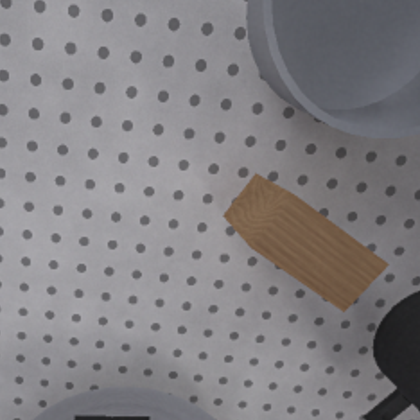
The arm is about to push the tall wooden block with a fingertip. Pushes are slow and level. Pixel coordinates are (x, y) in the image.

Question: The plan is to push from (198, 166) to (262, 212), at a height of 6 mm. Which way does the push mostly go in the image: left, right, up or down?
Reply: right

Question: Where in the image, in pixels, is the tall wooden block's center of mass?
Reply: (296, 237)

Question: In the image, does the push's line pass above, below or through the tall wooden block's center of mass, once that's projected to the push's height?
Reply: Through it

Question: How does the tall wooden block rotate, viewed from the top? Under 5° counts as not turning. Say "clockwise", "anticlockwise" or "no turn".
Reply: no turn
